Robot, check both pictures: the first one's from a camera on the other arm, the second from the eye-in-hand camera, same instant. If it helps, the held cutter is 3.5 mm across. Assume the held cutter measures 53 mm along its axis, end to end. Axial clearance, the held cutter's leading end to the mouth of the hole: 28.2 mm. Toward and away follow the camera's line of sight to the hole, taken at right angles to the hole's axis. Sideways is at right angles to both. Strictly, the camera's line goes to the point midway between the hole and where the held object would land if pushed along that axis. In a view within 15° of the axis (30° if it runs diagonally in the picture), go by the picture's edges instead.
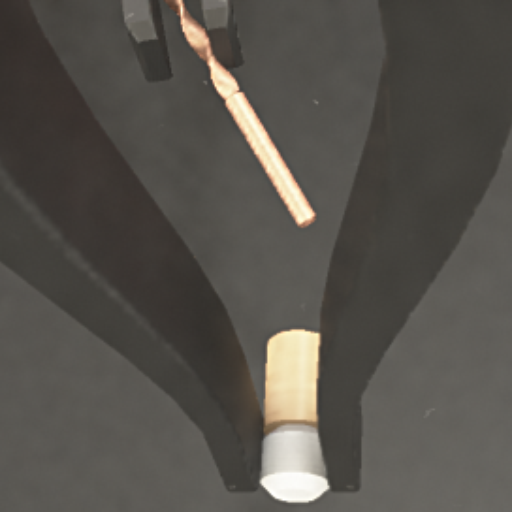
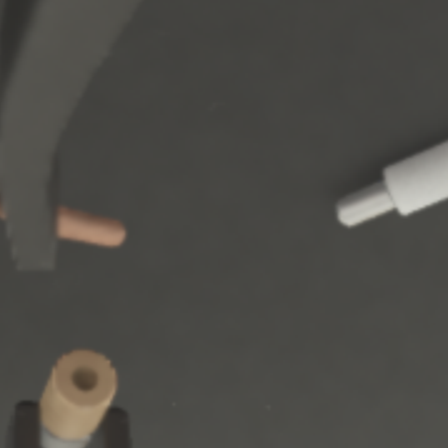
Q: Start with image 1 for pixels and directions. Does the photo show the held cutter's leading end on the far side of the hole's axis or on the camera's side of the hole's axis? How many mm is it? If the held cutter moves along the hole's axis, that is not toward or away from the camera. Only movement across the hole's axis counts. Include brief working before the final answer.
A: Image 1: leading end at (308, 223), hole at (301, 344)
Image 2: leading end at (113, 233), hole at (85, 378)
Let g be the gap along the axis, d the offset away from image 1's camera, and s the offset to the right in image 1
s ≈ 0.3 mm
In image 1 it looks 20.6 mm out along the axis: 0.89 g - 0.45 d = 20.6
In image 2 it looks 19.3 mm out along the axis: 0.4 g + 0.79 d + 0.46 s = 19.3
Solving: g = 28.2 mm, d = 10.0 mm
Answer: far side, 10.0 mm

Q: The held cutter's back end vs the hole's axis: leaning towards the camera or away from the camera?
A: towards

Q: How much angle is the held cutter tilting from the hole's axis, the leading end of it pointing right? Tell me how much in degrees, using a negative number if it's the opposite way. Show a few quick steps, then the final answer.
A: Leading end at (308, 223)
30 mm back along its center line: (212, 63)
If it were straight, that would be at (314, 79)
The difference has a component of 98.5 px left
At about 5.85 px/mm, that's 98.5 / 5.85 = 16.8 mm
Its back end leans asin(16.8 / 30) = 34° that way, so its leading end points right
Answer: 34

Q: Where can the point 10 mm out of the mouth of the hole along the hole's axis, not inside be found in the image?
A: (303, 286)

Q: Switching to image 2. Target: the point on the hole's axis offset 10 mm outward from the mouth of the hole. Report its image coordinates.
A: (96, 353)

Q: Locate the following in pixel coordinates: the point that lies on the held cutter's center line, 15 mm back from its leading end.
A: (69, 223)

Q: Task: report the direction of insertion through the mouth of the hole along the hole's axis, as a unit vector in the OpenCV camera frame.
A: [-0.21, 0.41, 0.89]

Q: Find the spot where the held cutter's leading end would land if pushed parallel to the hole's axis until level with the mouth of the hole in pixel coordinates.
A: (79, 318)

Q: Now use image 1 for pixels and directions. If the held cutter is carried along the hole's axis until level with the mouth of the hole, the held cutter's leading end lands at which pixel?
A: (302, 373)

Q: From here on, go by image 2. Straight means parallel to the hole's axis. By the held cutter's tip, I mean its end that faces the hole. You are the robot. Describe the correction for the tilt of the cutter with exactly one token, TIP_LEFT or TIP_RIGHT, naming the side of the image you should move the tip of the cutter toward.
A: TIP_LEFT

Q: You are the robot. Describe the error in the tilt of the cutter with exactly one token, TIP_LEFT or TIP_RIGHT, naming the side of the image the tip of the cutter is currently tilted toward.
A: TIP_RIGHT
